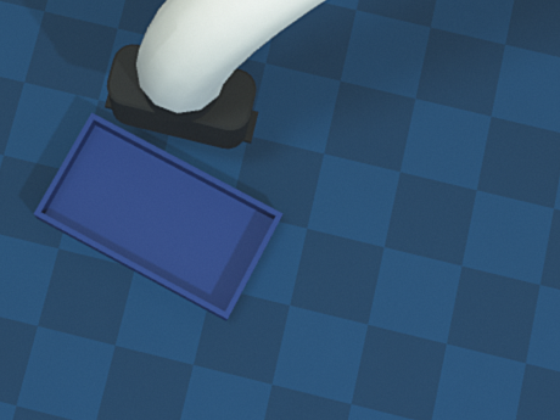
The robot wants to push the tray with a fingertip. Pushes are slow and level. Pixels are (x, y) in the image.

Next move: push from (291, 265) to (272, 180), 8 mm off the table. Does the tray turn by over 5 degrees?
Yes.

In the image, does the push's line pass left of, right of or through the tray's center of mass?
Right of it

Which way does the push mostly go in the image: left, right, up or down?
up
